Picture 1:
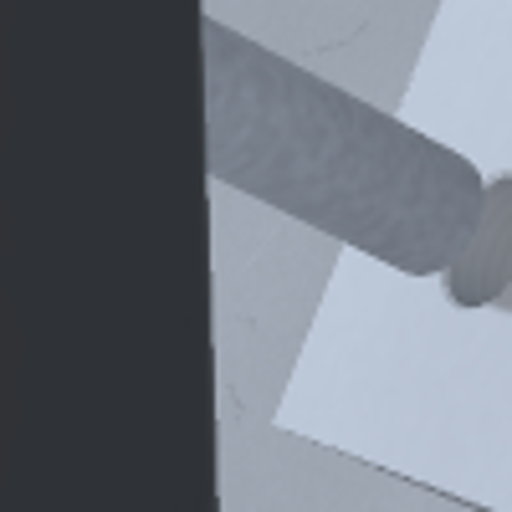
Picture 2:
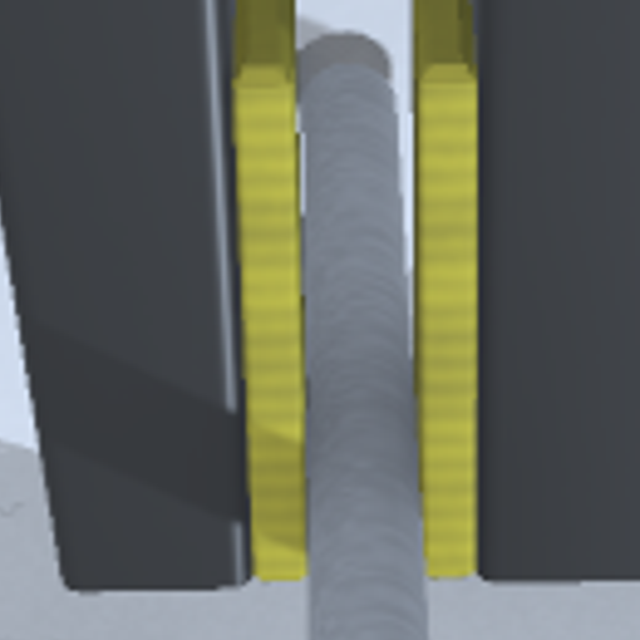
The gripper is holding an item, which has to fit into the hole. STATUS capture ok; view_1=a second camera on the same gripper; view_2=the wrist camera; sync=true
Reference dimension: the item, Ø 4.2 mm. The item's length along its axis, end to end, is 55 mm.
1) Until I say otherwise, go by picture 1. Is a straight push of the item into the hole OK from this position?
Not yet. Tilt the item's rear end 12.7° away from the camera, pivoting on its leading end. Then push it straight in.
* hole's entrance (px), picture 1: (487, 239)
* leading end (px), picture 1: (444, 219)
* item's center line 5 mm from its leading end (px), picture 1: (342, 166)
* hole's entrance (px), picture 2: (339, 78)
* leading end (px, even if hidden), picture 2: (348, 100)
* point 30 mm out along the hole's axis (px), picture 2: (504, 514)
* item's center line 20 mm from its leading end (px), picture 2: (357, 342)
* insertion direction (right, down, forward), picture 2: [-0.23, -0.64, 0.73]
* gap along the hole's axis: 1.8 mm
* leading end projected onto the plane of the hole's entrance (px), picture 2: (340, 77)
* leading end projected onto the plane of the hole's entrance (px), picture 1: (487, 239)
